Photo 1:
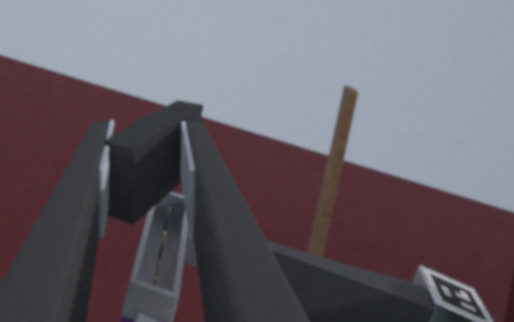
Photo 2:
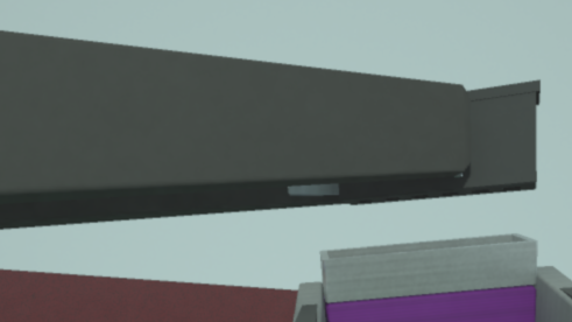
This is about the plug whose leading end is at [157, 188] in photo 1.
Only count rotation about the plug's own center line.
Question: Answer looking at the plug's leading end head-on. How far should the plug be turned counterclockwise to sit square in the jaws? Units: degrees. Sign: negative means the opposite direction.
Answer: -30
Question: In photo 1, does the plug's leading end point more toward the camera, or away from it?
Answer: away
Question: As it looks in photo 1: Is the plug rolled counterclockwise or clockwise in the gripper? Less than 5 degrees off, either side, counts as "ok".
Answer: clockwise
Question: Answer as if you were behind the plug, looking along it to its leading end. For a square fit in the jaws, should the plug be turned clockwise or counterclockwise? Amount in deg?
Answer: counterclockwise, 30 degrees
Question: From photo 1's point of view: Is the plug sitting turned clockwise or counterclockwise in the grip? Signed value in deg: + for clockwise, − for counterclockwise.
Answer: 30
